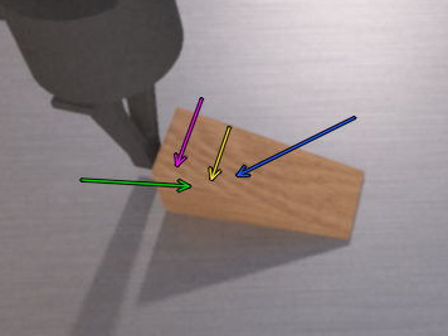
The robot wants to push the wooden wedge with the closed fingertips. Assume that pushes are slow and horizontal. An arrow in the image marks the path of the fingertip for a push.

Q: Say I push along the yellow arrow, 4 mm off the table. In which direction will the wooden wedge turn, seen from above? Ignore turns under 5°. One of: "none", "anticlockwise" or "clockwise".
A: anticlockwise
